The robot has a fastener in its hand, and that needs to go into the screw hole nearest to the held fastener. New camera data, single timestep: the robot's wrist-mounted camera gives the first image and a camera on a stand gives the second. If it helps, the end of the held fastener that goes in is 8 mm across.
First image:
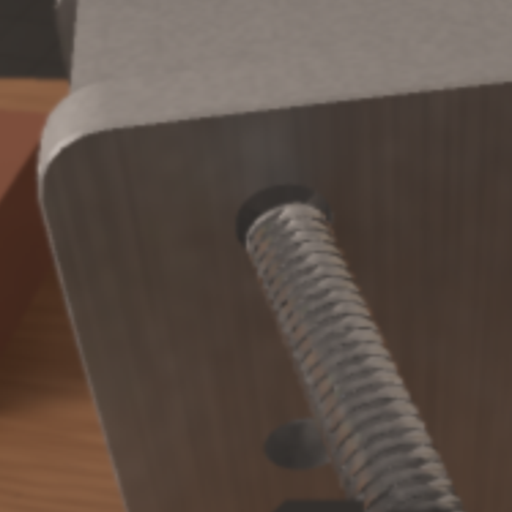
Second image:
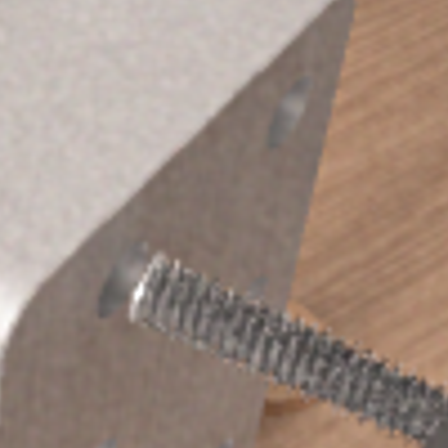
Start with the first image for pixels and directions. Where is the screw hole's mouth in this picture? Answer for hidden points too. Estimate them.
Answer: [283, 223]
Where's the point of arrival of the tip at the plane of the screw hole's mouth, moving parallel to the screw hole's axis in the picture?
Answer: [283, 216]
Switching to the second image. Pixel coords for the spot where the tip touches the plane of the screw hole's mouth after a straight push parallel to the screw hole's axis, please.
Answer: [123, 274]
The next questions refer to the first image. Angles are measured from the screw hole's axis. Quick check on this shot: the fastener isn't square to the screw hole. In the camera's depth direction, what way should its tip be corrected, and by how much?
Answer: Away from the camera, 4°
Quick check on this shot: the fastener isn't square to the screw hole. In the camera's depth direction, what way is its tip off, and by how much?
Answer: Toward the camera, 4°
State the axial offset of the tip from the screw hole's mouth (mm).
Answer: 2.6
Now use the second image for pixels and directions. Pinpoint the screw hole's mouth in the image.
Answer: [122, 279]
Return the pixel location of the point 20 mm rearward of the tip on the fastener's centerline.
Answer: [324, 368]
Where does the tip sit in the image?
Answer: [143, 286]
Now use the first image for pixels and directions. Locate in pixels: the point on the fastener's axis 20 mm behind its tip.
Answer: [358, 398]
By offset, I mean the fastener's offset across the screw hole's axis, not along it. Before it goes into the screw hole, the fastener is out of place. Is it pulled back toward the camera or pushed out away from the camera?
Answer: Pulled back
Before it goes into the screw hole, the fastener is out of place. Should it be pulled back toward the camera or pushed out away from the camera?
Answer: Pushed out
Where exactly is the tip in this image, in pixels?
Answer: [286, 233]
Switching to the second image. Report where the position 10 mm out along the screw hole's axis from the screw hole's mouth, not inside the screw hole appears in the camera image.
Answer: [203, 326]
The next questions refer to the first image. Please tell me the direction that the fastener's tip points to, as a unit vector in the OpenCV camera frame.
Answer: [-0.29, -0.62, 0.73]
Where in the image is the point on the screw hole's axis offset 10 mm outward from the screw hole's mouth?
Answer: [296, 296]
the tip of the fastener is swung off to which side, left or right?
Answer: left
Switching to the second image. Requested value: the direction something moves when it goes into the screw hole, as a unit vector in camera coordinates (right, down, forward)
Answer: [-0.78, -0.46, 0.43]
